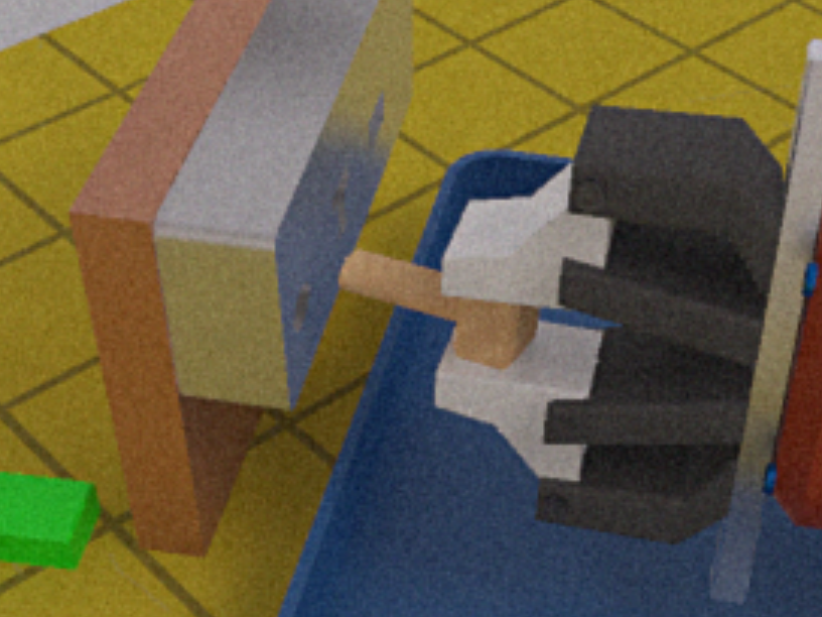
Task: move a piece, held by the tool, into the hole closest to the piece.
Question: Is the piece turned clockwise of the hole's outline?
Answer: Yes.
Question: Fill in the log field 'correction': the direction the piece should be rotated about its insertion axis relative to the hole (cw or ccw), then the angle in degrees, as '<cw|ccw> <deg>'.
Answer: ccw 13
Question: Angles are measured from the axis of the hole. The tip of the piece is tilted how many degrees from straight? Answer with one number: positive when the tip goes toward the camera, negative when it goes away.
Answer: -10°
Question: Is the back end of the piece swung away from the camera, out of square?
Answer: No
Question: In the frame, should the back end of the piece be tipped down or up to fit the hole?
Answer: up
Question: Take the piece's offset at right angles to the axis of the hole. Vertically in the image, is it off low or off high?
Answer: High
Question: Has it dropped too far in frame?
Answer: No
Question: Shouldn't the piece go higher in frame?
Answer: No
